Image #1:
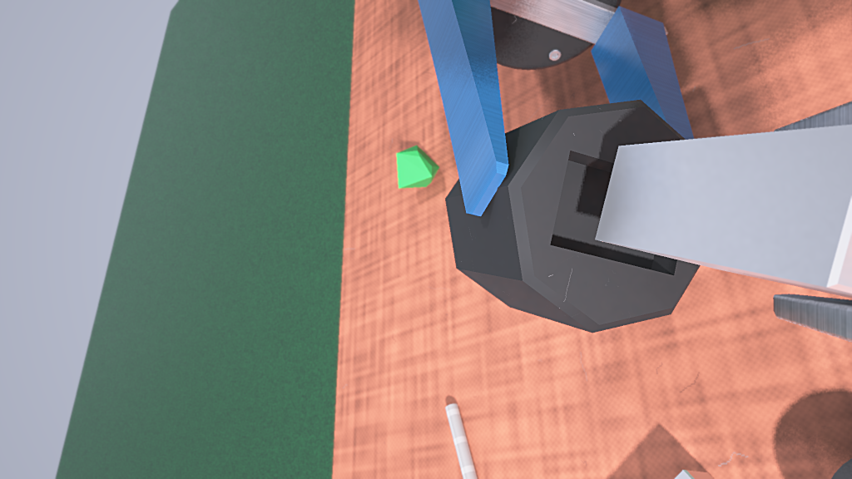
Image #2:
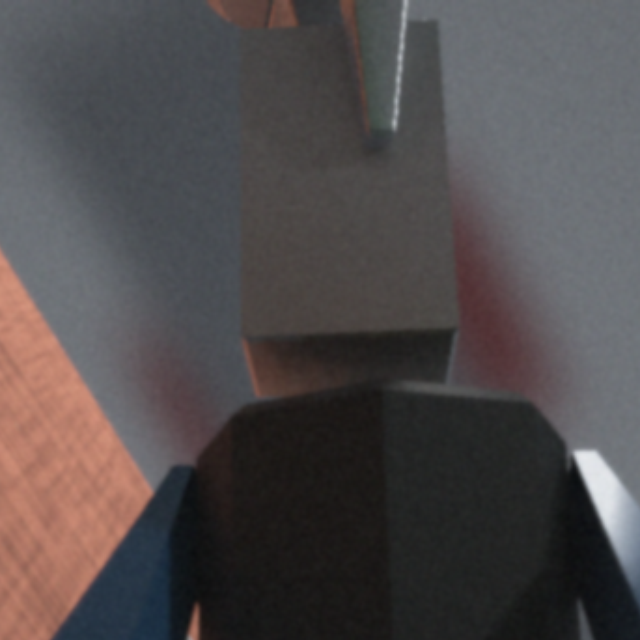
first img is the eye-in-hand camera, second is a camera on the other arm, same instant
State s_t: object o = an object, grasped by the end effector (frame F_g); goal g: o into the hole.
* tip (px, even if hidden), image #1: (668, 209)
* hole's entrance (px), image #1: (623, 214)
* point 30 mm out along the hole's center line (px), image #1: (721, 209)
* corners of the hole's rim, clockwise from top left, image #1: (570, 150), (691, 186), (674, 275), (550, 245)
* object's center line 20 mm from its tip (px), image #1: (738, 215)
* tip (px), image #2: (351, 367)
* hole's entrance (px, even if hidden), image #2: (376, 437)
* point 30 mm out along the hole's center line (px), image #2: (368, 251)
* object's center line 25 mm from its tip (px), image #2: (345, 223)
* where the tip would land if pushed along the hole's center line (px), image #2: (353, 435)
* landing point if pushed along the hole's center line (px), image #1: (637, 211)
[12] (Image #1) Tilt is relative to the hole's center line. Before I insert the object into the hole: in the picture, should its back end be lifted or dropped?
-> Lifted
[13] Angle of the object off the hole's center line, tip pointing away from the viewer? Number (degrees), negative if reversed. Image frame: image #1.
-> +2
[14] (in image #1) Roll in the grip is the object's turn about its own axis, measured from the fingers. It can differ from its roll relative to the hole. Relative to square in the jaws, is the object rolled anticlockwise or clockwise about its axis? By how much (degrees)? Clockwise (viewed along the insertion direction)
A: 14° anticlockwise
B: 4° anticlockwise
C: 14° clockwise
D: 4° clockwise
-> C
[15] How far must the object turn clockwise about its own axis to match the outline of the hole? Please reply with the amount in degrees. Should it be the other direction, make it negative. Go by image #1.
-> +1
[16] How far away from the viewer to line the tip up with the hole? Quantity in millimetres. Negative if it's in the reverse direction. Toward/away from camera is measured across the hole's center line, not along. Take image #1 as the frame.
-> -4
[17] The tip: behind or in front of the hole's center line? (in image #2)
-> in front
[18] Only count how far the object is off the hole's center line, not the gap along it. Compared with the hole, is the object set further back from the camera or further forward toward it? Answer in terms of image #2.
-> Further forward
